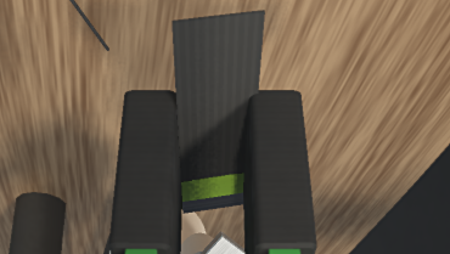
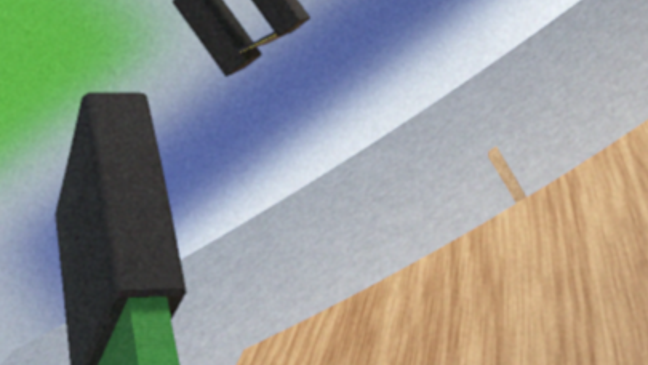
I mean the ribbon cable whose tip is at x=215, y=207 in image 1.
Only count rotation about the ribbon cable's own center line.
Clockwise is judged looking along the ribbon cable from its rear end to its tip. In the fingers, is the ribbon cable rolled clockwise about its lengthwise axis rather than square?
No
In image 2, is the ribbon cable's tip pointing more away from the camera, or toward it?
Toward
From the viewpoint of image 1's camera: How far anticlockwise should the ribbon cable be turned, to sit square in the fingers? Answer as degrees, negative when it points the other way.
-10
